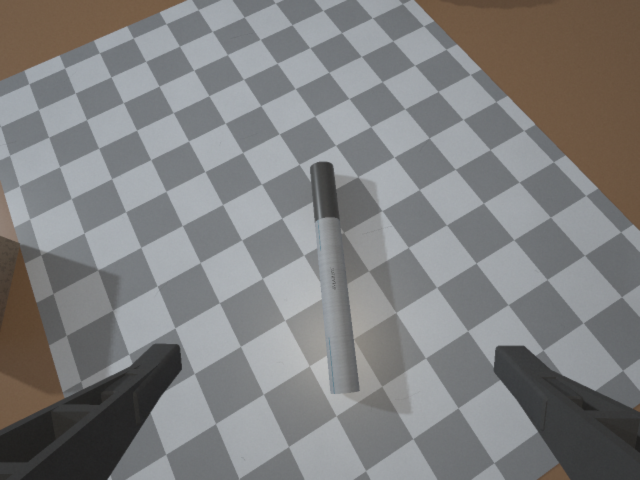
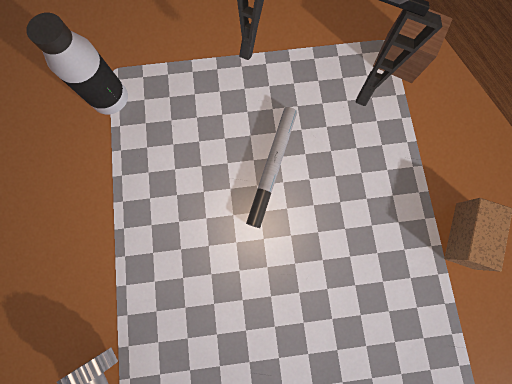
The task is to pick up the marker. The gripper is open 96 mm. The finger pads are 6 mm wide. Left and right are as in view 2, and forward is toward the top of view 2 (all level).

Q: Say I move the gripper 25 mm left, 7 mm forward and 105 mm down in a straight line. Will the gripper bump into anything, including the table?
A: Yes.
